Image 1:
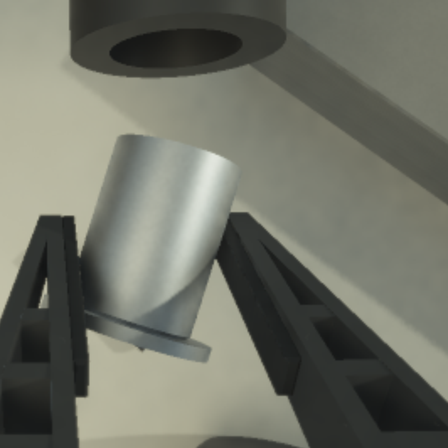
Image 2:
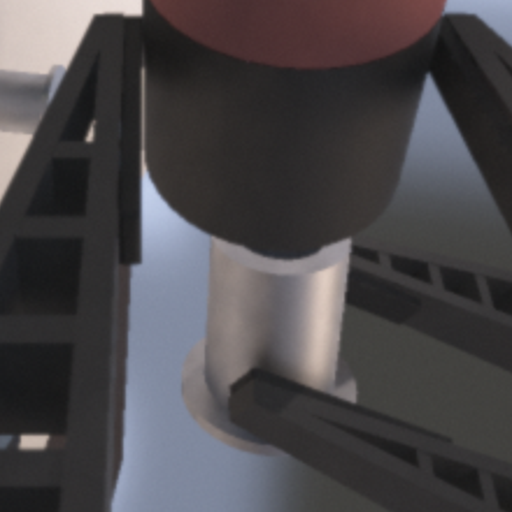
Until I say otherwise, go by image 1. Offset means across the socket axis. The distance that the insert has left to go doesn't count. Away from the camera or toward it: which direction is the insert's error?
Toward the camera.
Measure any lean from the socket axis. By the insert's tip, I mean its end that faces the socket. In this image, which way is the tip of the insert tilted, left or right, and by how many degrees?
Right, 18 degrees
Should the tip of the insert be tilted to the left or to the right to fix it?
The tip should be tilted to the left.
